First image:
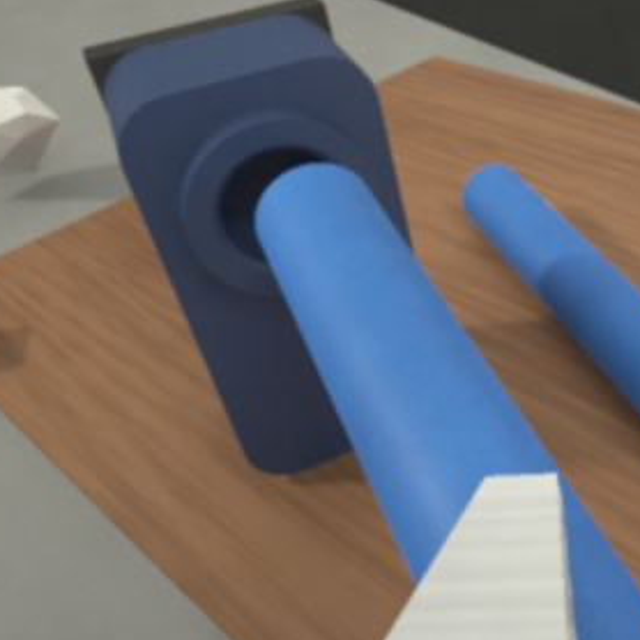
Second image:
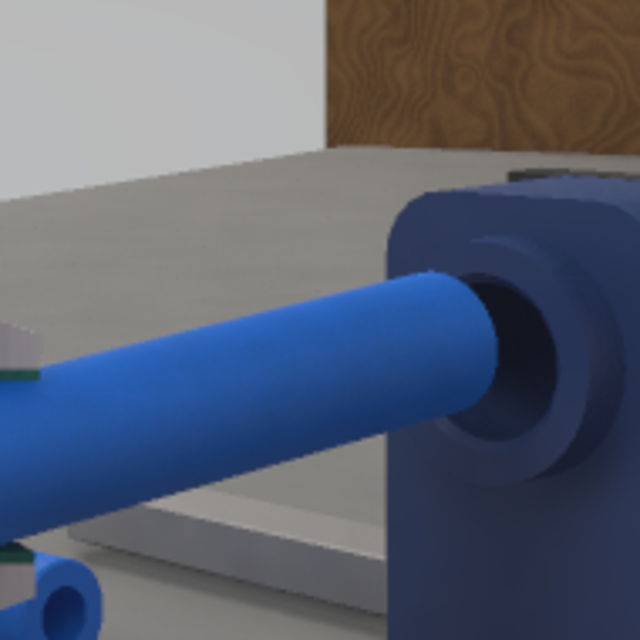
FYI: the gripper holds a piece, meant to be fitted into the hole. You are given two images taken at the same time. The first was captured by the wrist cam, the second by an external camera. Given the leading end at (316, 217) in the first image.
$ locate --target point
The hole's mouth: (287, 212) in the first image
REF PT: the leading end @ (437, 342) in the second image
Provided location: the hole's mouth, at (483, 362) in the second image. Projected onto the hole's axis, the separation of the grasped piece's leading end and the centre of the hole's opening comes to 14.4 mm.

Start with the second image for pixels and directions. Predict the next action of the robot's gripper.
Tilt the piece's rear end 4° toward the top of the picture, pivoting on its leading end. Move the piece 0.004 m toward the bottom of the picture and 0.004 m further from the camera. Then push it straight in.
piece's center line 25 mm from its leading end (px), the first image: (360, 296)
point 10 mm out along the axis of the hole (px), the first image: (300, 235)
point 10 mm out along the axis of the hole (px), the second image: (439, 370)
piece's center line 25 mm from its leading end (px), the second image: (321, 373)
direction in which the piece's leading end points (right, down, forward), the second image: [0.79, -0.14, 0.59]
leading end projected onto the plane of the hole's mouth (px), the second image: (500, 332)
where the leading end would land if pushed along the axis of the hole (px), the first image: (295, 184)
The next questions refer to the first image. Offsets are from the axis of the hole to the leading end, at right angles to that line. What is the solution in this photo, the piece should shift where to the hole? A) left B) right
A
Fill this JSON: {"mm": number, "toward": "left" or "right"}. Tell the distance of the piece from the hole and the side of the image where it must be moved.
{"mm": 4, "toward": "left"}
